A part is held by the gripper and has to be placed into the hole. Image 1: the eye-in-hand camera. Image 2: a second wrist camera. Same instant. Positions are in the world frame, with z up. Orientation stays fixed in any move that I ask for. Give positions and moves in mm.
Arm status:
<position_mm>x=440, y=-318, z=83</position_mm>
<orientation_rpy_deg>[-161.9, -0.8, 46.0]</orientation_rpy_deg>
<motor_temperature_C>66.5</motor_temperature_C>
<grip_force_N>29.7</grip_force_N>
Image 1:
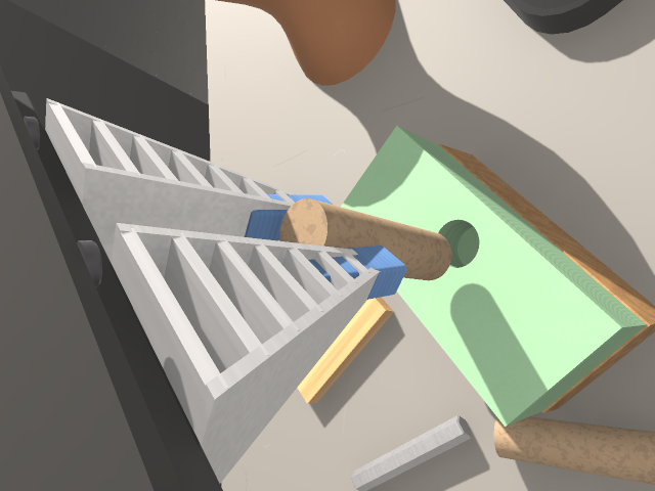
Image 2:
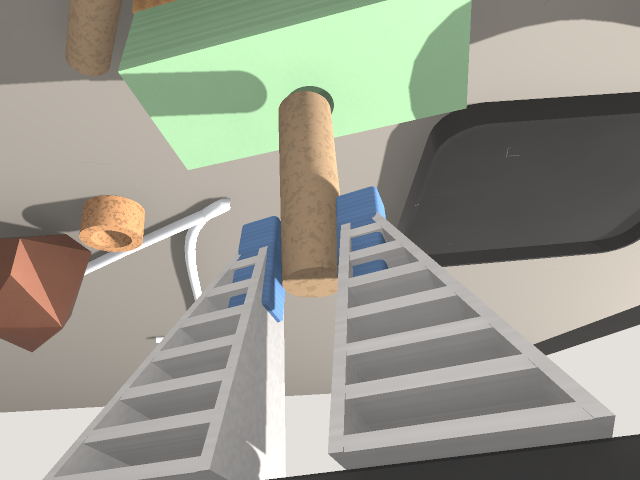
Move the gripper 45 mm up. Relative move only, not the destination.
x=0, y=0, z=45
